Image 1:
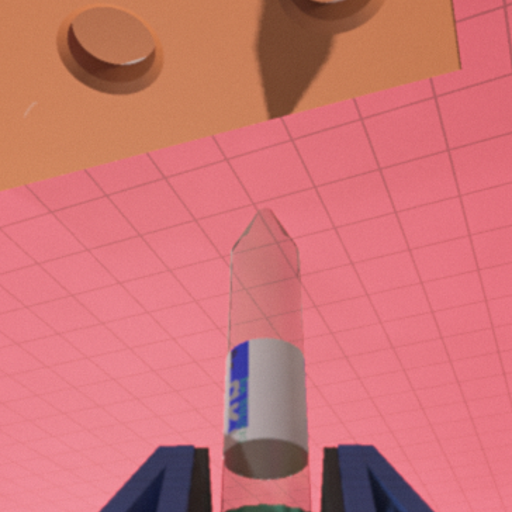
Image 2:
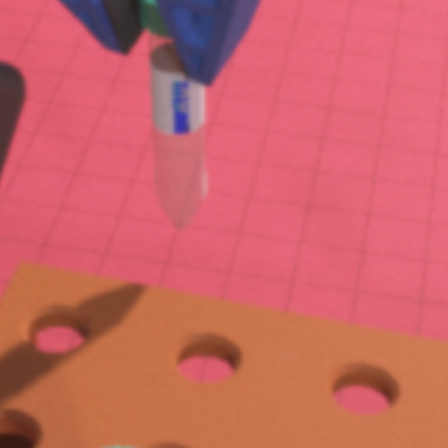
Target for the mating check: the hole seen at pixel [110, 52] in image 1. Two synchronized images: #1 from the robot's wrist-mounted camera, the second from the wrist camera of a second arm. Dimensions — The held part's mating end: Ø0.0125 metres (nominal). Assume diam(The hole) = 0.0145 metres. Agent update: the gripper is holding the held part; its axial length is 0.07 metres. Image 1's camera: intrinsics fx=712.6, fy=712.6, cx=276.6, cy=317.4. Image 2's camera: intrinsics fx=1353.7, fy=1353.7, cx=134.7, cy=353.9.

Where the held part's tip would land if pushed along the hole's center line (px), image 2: (179, 259)
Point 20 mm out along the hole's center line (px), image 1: (94, 135)
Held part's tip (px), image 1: (264, 213)
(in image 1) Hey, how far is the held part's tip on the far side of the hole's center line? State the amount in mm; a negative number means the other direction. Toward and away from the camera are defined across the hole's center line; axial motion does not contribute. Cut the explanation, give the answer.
23.6
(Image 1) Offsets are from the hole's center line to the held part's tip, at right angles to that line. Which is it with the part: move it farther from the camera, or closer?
Move it closer to the camera, 23.6 mm.
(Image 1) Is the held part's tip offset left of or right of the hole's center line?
Right
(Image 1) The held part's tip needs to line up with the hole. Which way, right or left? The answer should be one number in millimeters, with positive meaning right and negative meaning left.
-29.2
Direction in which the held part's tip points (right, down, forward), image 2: [0.05, 0.67, 0.74]
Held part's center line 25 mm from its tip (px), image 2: (179, 150)
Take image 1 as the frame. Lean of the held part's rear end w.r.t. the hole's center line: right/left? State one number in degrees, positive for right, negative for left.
-1
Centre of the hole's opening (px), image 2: (206, 357)
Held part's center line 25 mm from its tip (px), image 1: (265, 315)
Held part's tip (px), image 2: (181, 226)
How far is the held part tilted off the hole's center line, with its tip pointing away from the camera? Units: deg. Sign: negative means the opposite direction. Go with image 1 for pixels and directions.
6
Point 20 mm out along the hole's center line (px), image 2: (210, 294)
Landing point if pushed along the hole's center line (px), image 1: (264, 173)
